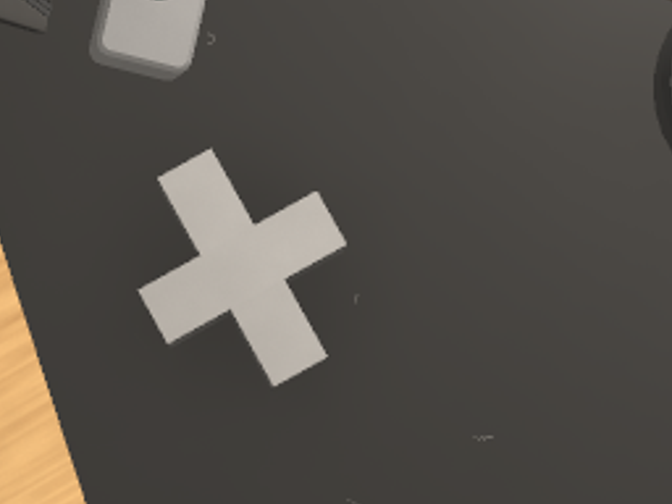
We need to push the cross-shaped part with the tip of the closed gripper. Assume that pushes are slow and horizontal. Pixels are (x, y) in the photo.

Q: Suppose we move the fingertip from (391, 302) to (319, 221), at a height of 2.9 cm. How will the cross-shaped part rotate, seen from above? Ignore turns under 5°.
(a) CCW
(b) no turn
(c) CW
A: a
